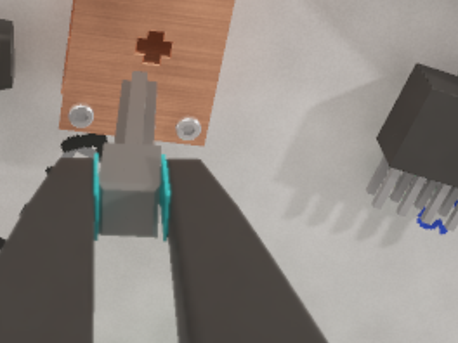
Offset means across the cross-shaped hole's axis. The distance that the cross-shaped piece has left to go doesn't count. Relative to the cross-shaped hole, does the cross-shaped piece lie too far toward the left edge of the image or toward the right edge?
It lies too far toward the left edge.
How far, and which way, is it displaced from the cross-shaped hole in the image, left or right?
5 mm left
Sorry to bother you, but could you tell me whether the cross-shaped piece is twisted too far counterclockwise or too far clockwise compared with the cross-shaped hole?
Counterclockwise
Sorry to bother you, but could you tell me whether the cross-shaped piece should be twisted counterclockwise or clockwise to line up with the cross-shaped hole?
Clockwise
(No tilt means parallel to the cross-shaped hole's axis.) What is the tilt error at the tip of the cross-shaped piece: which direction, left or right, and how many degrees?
Right, 4°
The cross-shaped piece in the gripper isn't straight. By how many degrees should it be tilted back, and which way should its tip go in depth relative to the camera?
3°, tip toward the camera
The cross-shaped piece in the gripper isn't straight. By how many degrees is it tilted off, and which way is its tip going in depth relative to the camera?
3°, tip away from the camera
